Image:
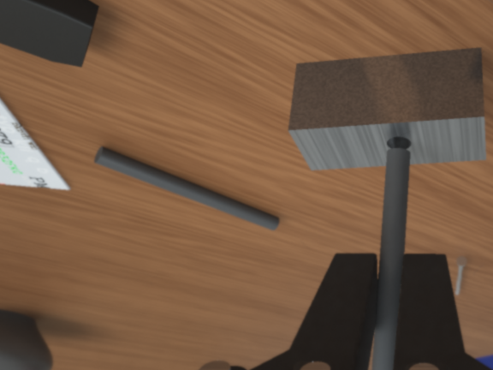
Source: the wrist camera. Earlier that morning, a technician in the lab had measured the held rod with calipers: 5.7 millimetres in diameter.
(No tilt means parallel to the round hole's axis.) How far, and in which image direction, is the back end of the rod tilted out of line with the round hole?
2° to the left

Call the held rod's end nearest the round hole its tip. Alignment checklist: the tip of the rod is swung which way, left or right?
right

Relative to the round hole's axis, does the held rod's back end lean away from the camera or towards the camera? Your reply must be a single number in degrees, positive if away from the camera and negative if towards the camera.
+12

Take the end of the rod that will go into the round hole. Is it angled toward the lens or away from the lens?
Toward the lens

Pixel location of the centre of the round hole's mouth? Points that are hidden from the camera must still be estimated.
(399, 143)

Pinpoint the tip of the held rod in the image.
(398, 152)

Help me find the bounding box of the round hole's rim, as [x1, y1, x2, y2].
[386, 136, 411, 150]

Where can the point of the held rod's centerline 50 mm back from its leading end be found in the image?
(384, 364)

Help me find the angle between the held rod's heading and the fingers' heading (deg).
55°

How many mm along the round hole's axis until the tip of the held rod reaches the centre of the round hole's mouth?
3 mm

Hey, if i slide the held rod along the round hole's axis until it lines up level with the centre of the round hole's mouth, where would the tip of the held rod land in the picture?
(399, 143)

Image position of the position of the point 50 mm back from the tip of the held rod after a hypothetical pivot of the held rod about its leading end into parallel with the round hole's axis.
(392, 360)
